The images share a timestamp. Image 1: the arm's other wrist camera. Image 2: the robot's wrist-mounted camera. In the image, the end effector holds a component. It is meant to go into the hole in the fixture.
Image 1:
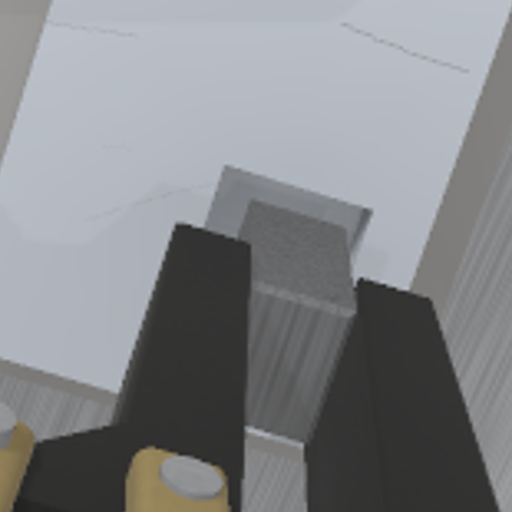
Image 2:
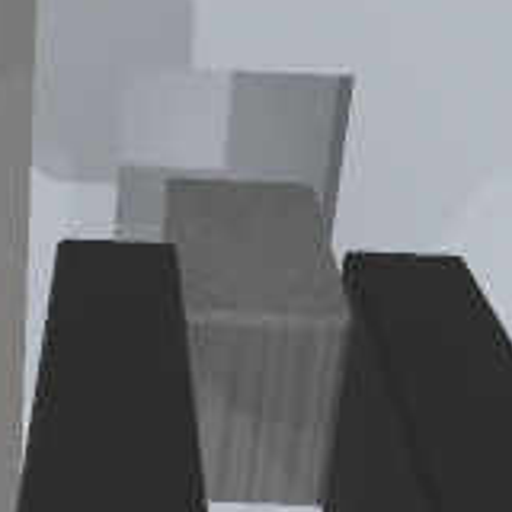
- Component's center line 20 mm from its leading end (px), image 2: [250, 387]
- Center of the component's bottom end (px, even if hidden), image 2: [229, 264]
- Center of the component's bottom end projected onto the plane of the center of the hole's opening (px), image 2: [223, 232]
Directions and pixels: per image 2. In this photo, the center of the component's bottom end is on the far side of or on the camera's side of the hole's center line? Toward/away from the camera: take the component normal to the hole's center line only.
Far side
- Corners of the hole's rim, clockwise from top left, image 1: [224, 164], [373, 210], [313, 377], [167, 333]
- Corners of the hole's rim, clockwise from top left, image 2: [124, 66], [354, 75], [320, 322], [109, 313]
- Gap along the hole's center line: 6.3 mm
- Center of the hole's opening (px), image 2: [226, 199]
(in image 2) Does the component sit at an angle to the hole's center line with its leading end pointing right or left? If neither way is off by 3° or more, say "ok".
ok
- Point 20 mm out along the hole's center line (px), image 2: [247, 307]
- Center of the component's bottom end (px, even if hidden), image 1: [277, 270]
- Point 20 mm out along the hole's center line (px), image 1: [269, 347]
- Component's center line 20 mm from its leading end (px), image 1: [279, 347]
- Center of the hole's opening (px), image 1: [269, 272]
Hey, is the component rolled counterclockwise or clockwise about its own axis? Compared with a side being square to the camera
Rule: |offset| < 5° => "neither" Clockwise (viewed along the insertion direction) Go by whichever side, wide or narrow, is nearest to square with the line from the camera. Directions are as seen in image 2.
Clockwise
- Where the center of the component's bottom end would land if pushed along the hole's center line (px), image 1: [277, 249]
